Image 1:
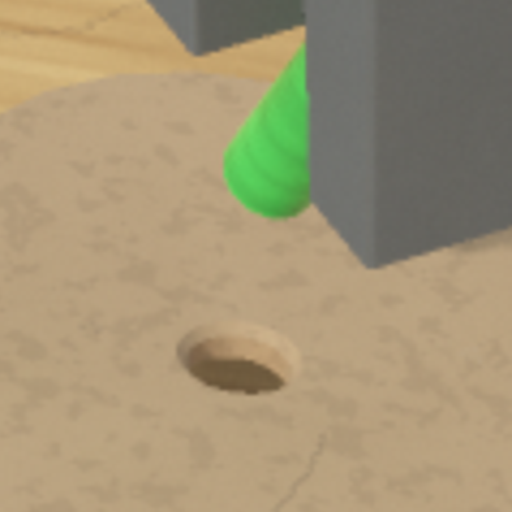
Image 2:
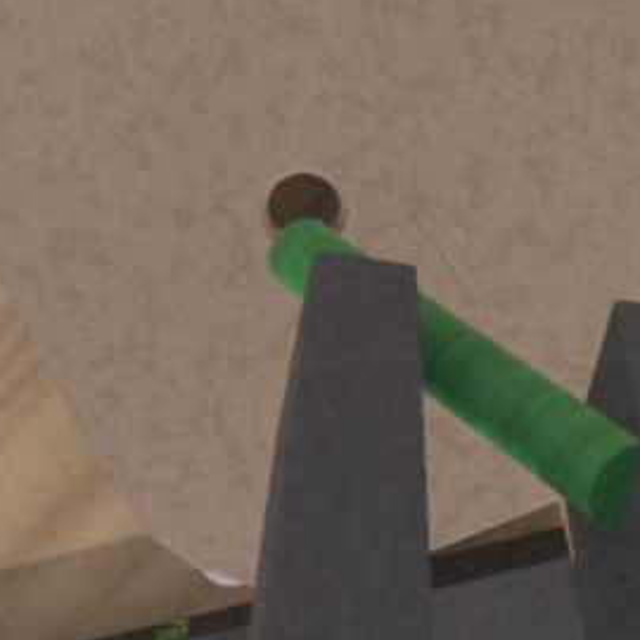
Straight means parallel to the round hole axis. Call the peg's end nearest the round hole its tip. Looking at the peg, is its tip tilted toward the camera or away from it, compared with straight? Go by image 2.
toward
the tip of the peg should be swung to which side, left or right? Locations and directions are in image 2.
right
